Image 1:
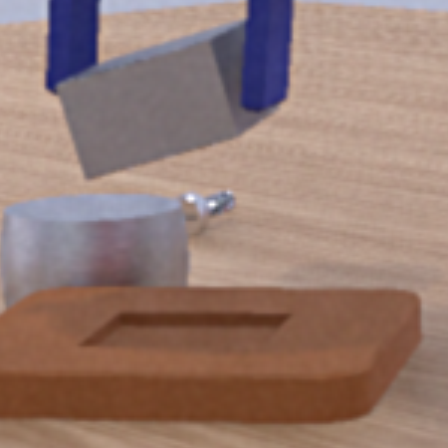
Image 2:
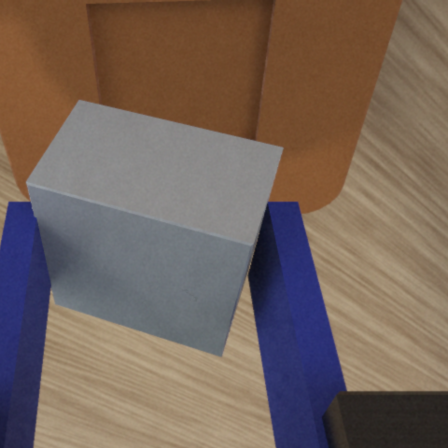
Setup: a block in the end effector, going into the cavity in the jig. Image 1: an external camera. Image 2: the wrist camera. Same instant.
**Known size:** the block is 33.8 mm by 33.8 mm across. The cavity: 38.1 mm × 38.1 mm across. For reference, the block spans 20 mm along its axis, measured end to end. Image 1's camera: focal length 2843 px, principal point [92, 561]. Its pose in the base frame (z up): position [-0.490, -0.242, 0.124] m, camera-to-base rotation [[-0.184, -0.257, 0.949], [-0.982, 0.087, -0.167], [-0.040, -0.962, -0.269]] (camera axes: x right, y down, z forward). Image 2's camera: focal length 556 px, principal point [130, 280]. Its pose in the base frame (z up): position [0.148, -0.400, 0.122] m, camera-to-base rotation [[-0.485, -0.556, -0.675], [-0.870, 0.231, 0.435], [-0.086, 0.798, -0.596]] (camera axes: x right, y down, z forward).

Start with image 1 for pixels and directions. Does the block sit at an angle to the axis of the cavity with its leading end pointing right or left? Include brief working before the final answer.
Leading end at [184, 144]
20 mm back along its center line: [155, 51]
If it were straight, that would be at [181, 46]
The difference has a component of 26.0 px left
At about 4.89 px/mm, that's 26.0 / 4.89 = 5.3 mm
Its tail end leans asin(5.3 / 20) = 15° that way, so its leading end points right
Answer: right
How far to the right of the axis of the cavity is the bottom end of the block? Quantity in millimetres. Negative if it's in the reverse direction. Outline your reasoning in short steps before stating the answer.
Leading end at [184, 144], cavity at [187, 329]
Gap along the axis ≈ 38.2 mm
Pushed straight in, it lands at [190, 327]
Its miss has a component of 2.9 px right
Scale that way ≈ 4.78 px/mm
Offset = 2.9 / 4.78 = 0.6 mm
Answer: 0.6
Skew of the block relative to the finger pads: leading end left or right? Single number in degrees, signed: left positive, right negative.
-20
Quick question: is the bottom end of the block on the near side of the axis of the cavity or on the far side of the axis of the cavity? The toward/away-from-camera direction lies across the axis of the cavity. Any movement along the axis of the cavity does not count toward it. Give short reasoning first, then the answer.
Image 1: leading end at [184, 144], cavity at [187, 329]
Image 2: leading end at [172, 194], cavity at [179, 84]
Let g be the gap along the axis, d the offset away from image 1's camera, and s the offset to the right in image 1
s ≈ 0.6 mm
In image 1 it looks 38.0 mm out along the axis: 0.98 g + 0.19 d = 38.0
In image 2 it looks 19.1 mm out along the axis: 0.56 g - 0.8 d - 0.23 s = 19.1
Solving: g = 38.2 mm, d = 2.7 mm
Answer: far side
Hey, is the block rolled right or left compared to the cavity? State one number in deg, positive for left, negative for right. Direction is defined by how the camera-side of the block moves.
4
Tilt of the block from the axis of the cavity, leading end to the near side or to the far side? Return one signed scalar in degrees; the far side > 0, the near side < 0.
-2
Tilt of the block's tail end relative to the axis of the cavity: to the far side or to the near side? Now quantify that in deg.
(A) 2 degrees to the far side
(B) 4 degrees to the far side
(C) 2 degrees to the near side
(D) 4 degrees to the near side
A
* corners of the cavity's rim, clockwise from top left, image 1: [76, 346], [120, 311], [294, 313], [259, 348]
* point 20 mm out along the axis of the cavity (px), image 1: [184, 234]
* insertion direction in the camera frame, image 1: [0.04, 0.96, 0.27]
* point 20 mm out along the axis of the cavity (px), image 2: [175, 141]
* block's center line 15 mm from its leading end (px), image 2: [145, 256]
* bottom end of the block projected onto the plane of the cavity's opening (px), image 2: [179, 74]
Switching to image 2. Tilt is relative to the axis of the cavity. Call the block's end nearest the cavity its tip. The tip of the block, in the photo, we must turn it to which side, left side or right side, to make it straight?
left
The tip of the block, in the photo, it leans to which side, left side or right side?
right
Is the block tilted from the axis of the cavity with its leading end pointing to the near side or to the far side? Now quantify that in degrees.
near side, 2 degrees
